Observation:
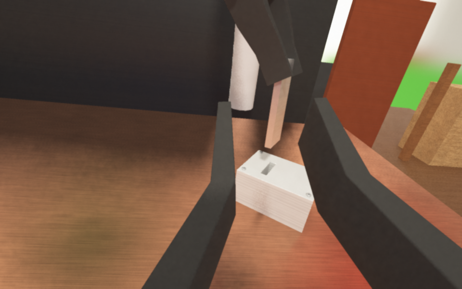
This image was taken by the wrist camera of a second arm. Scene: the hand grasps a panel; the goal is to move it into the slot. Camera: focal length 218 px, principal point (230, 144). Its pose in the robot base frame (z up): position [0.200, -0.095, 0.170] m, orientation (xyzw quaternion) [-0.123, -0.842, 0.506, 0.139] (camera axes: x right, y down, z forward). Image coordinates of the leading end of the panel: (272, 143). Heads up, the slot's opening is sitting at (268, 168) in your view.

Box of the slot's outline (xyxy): [260, 161, 275, 175]
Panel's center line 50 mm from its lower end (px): (280, 95)
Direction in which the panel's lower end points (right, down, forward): [-0.08, 0.91, 0.41]
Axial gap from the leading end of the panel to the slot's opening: 31 mm
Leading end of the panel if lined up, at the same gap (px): (273, 143)
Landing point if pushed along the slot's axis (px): (267, 167)
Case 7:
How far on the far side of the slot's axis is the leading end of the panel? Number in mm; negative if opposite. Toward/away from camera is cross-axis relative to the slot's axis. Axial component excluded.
0
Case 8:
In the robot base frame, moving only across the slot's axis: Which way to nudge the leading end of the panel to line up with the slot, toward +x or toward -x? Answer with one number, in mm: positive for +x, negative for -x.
-1
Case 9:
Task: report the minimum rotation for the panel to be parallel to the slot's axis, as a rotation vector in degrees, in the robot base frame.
[-3, -1, 0]
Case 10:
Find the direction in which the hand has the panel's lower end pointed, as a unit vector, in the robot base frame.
[-0.01, 0.06, -1.00]
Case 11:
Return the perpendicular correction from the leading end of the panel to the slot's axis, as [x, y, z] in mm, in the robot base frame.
[-1.0, 1.1, 0.0]
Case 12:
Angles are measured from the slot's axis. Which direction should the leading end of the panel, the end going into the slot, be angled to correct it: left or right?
left
